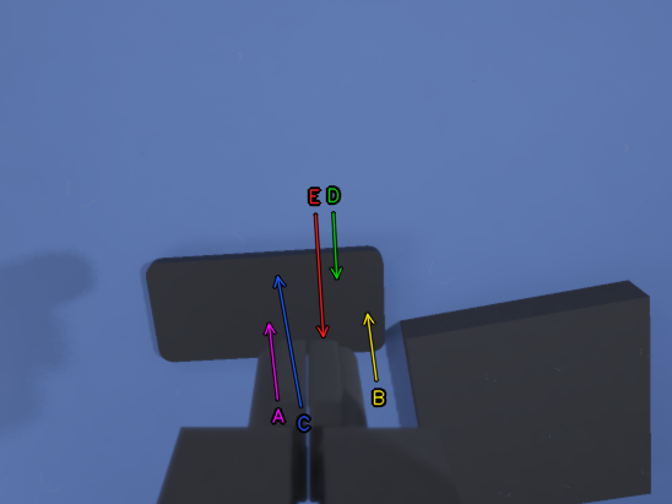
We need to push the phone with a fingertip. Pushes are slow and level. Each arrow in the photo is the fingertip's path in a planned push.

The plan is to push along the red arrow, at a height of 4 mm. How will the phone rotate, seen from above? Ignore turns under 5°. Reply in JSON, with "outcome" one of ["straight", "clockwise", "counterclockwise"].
{"outcome": "clockwise"}
